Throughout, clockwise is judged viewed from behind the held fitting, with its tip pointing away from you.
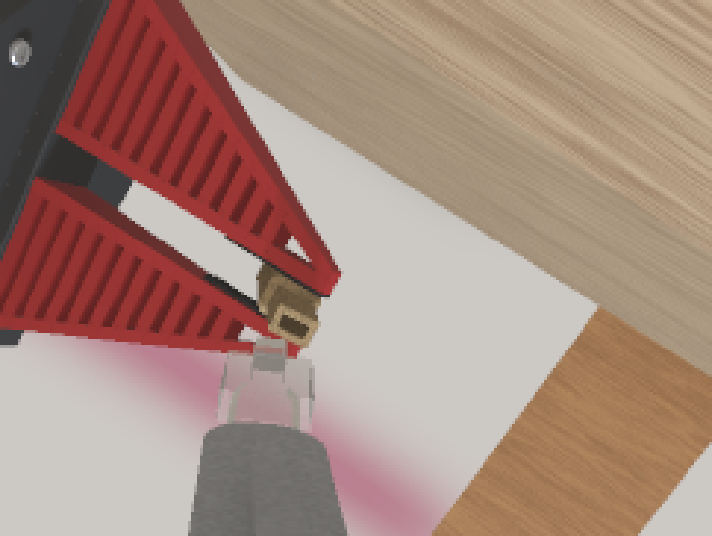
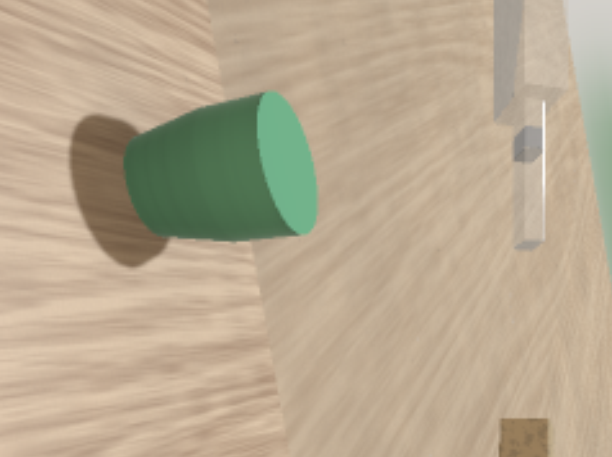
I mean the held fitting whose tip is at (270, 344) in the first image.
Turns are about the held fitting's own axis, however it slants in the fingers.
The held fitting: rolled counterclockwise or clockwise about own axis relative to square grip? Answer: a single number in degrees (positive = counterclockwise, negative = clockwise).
0
